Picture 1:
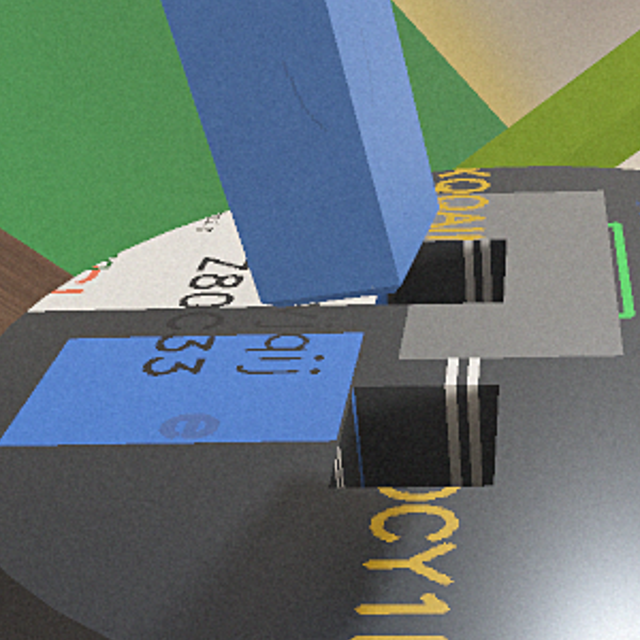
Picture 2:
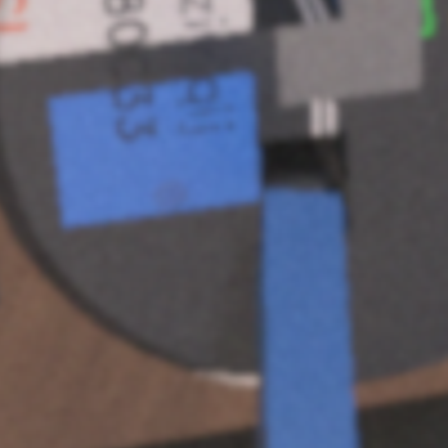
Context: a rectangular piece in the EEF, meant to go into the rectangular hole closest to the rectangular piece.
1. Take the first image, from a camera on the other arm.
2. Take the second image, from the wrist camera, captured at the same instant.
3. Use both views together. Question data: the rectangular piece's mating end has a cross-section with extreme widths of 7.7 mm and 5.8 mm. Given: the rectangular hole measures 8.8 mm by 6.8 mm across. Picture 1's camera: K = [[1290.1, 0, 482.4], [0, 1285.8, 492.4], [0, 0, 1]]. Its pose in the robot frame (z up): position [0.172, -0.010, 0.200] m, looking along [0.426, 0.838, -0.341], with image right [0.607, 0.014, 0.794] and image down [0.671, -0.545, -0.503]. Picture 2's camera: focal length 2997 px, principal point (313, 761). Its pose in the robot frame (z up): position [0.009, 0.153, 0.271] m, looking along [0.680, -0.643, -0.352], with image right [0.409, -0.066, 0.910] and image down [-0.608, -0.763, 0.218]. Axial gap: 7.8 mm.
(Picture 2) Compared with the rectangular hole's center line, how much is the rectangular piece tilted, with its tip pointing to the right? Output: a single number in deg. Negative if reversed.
9

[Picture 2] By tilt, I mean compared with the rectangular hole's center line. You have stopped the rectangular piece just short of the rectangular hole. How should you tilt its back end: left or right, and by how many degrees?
Right, 9°

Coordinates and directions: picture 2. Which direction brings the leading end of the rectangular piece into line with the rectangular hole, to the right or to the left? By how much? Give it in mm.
right, 1.8 mm

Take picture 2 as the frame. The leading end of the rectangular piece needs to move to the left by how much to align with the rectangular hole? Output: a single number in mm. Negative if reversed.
-1.8

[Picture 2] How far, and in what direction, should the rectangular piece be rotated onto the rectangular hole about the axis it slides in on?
8 degrees counterclockwise

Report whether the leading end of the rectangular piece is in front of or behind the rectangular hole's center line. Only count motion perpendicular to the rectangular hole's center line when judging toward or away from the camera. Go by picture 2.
in front

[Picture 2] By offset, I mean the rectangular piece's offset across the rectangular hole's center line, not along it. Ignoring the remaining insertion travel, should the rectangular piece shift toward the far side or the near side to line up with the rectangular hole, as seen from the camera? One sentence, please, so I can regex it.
It should shift toward the far side.
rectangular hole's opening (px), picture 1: (419, 433)
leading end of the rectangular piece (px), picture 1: (357, 264)
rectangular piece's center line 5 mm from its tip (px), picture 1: (324, 147)
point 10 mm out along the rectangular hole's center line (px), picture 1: (402, 217)
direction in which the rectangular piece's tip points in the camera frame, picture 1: [0.21, 0.82, 0.53]
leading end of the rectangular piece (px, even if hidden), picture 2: (297, 234)
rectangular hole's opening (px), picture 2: (305, 187)
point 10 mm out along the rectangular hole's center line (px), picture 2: (330, 251)
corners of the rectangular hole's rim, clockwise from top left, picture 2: (258, 142), (346, 130), (351, 232), (264, 244)
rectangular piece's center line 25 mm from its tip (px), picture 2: (304, 418)
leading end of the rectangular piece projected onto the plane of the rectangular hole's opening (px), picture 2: (278, 185)
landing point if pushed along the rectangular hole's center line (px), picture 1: (373, 427)
